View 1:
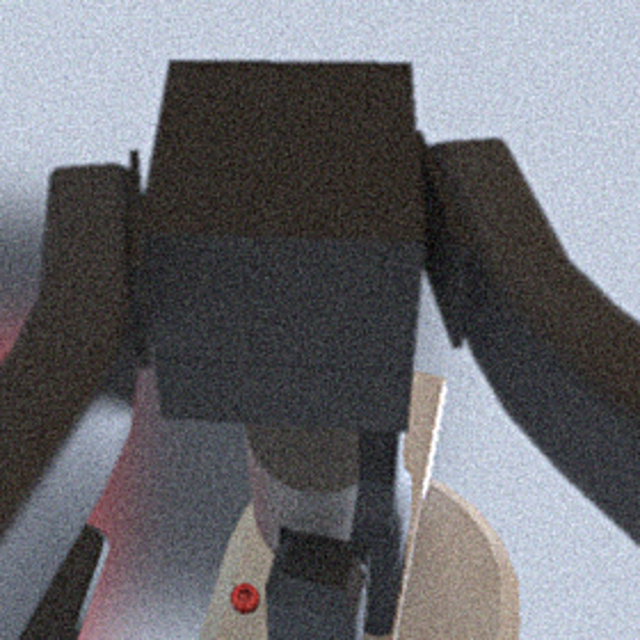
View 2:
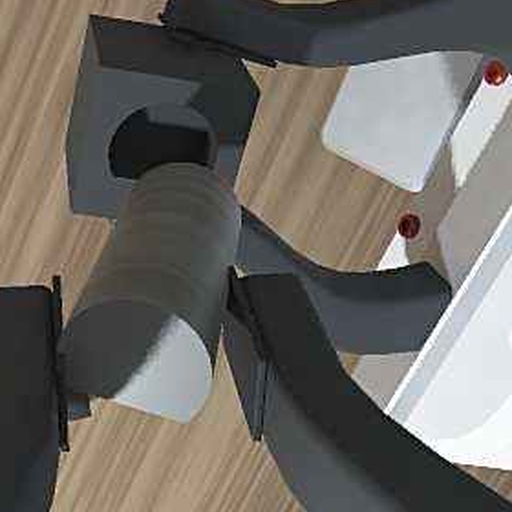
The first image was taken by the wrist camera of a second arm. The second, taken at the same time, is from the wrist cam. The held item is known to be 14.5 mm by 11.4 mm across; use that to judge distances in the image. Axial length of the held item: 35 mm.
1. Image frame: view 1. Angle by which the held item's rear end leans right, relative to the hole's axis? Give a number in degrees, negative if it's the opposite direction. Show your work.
Tip at (316, 419)
30 mm back along its center line: (312, 499)
If it were straight, that would be at (315, 571)
The difference has a component of 2.2 px left
At about 8.5 px/mm, that's 2.2 / 8.5 = 0.3 mm
Its rear end leans asin(0.3 / 30) = 1° that way, so its tip points right
Answer: -1
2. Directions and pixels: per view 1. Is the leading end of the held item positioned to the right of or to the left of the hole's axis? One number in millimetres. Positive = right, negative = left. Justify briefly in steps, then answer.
Tip at (316, 419), hole at (287, 328)
Gap along the axis ≈ 12.0 mm
Pushed straight in, it lands at (317, 343)
Its miss has a component of 29.6 px right
Scale that way ≈ 10.72 px/mm
Offset = 29.6 / 10.72 = 2.8 mm
Answer: 2.8
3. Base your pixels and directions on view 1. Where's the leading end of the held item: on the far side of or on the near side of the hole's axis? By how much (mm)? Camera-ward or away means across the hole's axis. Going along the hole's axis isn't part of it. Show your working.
View 1: tip at (316, 419), hole at (287, 328)
View 2: tip at (182, 216), hole at (163, 154)
Let g be the gap along the axis, d the offset away from view 1's camera, and s the offset to the right in view 1
s ≈ 2.8 mm
In view 1 it looks 8.9 mm out along the axis: 0.63 g - 0.78 d + 0.02 s = 8.9
In view 2 it looks 0.1 mm across the axis (right is positive): -0.87 d - 0.5 s = 0.1
Solving: g = 11.9 mm, d = -1.7 mm
Answer: Near side, 1.7 mm
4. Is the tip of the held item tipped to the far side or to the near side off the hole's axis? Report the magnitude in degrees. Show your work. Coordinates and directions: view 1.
Tip at (316, 419)
30 mm back along its center line: (312, 499)
If it were straight, that would be at (315, 571)
The difference has a component of 66.9 px to the far side
At about 7.85 px/mm, that's 66.9 / 7.85 = 8.5 mm
Its rear end leans asin(8.5 / 30) = 16° that way, so its tip points to the near side
Answer: Near side, 16 degrees
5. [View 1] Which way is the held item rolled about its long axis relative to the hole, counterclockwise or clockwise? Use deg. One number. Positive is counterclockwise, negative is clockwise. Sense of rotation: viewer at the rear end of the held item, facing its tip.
0
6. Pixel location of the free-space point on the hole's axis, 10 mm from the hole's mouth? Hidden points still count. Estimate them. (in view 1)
(288, 392)
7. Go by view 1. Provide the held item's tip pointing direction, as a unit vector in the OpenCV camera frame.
[-0.10, -0.55, -0.83]
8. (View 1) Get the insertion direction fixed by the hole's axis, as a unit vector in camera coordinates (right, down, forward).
[-0.08, -0.77, -0.64]
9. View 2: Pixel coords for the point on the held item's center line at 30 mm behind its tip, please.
(141, 341)
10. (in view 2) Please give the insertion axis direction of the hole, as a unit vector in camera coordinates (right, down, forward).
[-0.04, -0.48, 0.88]
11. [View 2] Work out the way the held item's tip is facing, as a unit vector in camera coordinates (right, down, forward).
[0.24, -0.40, 0.88]
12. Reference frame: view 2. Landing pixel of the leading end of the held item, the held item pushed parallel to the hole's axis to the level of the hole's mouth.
(170, 174)
